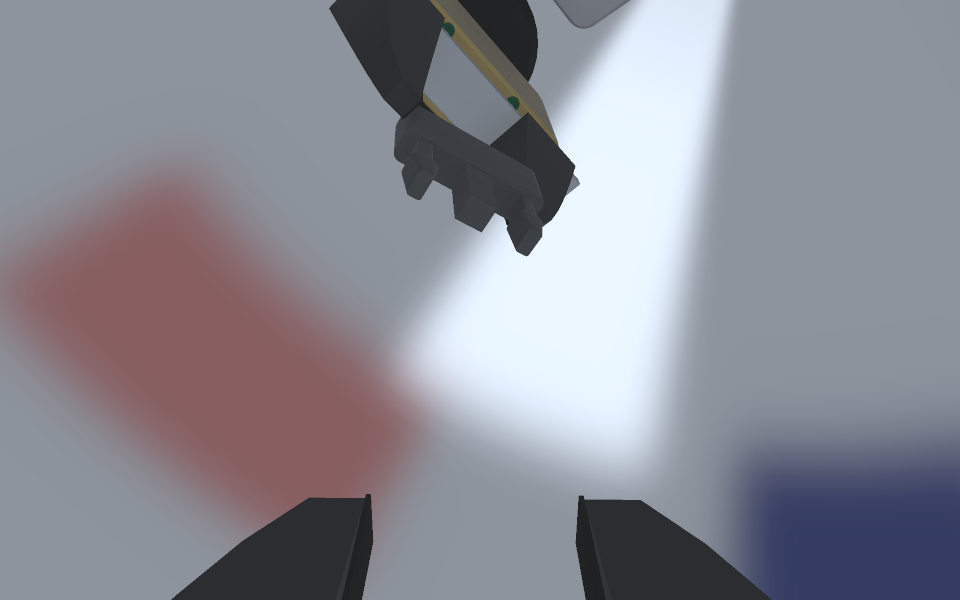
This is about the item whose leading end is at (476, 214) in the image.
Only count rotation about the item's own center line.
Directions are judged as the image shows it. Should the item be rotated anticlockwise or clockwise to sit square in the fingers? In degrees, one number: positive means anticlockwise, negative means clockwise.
-17
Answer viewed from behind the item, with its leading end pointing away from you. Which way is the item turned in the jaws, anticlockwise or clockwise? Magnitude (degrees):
17° clockwise
